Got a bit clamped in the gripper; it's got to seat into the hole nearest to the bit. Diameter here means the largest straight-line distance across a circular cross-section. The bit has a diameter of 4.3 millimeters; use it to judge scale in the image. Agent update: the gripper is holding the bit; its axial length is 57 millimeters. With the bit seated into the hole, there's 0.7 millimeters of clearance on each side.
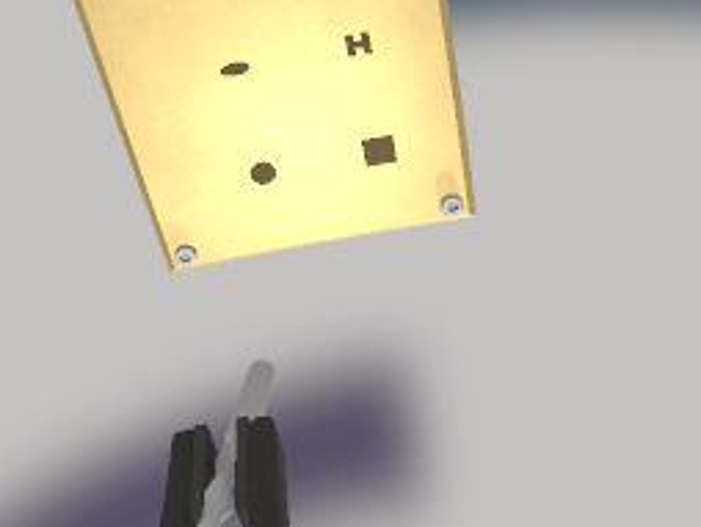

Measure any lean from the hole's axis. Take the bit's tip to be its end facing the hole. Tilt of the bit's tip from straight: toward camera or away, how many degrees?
Away, 17.4°

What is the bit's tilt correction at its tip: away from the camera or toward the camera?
The tip needs 17.4° toward the camera.

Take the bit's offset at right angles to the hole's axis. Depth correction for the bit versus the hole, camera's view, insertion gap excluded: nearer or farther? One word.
farther

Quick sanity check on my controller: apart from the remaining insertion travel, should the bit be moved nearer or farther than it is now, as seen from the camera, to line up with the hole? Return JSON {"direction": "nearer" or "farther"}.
{"direction": "farther"}

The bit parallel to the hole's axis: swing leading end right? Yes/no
No

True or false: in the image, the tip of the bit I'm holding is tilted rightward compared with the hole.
True

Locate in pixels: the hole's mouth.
(263, 173)

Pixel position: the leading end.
(262, 371)

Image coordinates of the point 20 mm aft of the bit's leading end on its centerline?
(243, 427)

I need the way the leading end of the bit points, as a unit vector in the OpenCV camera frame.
[0.11, -0.49, 0.86]

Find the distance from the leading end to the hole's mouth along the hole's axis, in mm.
69.3

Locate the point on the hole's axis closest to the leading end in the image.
(265, 384)

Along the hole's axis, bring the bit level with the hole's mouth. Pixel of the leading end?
(260, 162)
